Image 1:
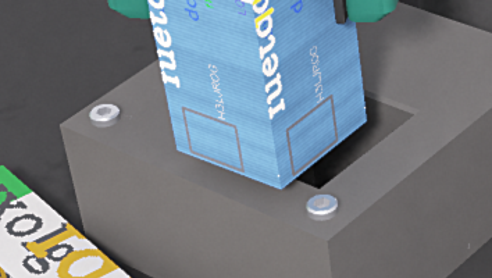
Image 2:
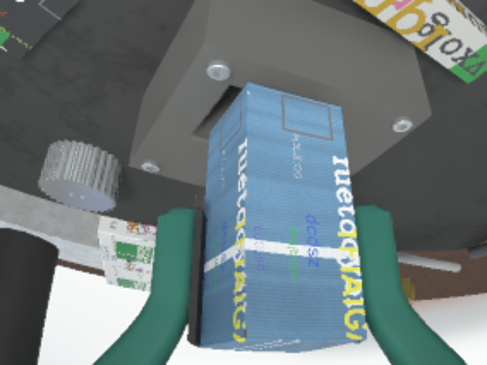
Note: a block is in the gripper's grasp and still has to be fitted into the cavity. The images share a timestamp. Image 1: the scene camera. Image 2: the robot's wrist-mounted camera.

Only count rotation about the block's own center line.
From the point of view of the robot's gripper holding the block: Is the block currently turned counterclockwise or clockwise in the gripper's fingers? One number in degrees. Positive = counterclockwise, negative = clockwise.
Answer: -26
